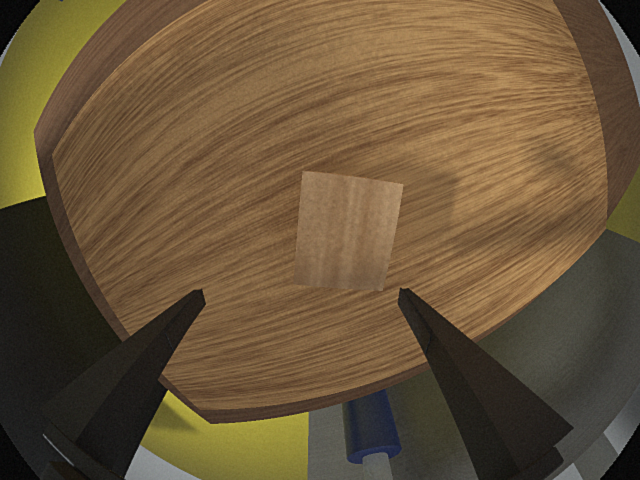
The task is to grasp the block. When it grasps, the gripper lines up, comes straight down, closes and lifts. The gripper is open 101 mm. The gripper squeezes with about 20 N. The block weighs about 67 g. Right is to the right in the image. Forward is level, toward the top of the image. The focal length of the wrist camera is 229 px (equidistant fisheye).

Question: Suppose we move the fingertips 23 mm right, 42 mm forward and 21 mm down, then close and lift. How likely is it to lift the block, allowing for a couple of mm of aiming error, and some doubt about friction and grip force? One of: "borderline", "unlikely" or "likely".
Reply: likely

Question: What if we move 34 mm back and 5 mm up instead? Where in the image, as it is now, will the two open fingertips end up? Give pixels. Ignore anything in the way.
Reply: (215, 349) and (390, 350)

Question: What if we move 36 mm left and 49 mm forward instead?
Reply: (135, 207) and (329, 195)

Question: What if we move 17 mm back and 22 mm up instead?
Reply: (195, 346) and (406, 348)

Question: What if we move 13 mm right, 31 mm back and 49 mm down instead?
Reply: (254, 299) and (387, 296)

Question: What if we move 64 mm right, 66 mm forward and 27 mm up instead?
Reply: (330, 154) and (547, 181)

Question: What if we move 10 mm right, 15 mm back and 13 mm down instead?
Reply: (233, 308) and (403, 306)

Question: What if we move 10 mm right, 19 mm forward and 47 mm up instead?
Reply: (162, 321) and (478, 315)
